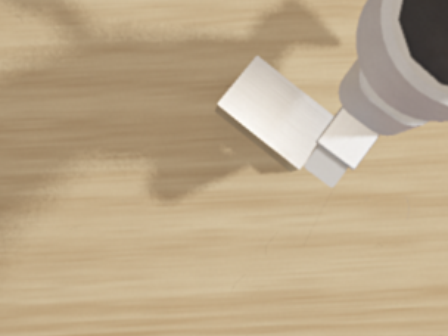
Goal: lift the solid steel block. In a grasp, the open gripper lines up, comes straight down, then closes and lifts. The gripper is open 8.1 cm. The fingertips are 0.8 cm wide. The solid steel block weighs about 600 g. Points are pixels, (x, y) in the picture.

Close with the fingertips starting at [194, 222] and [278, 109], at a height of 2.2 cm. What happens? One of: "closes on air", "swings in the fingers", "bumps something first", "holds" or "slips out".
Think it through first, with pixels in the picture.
Way in: a finger hits the solid steel block at [286, 109].
Answer: bumps something first
